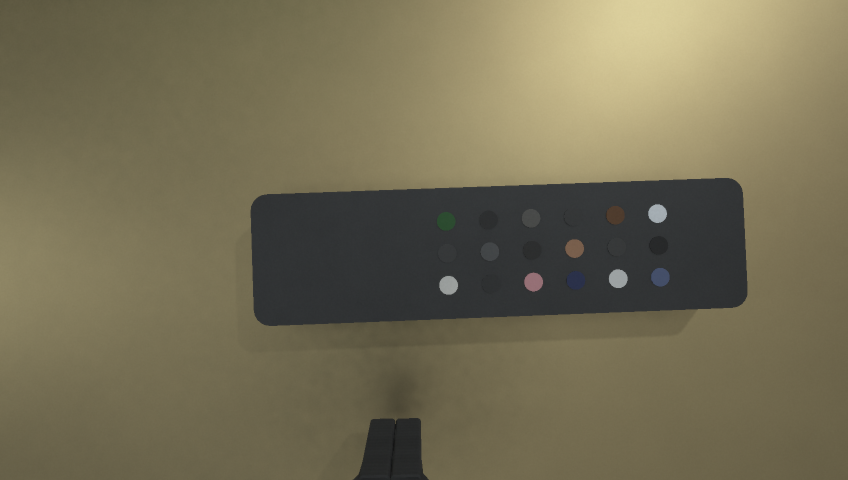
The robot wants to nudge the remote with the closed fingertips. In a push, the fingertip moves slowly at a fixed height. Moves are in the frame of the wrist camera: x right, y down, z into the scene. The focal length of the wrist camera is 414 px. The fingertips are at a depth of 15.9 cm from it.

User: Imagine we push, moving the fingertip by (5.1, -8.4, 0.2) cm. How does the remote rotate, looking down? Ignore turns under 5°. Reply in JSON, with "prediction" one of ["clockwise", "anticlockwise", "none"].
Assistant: {"prediction": "none"}

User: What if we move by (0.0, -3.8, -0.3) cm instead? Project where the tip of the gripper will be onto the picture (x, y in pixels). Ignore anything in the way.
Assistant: (395, 336)

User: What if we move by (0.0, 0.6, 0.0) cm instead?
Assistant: (396, 448)

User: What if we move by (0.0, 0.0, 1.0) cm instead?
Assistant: (397, 422)
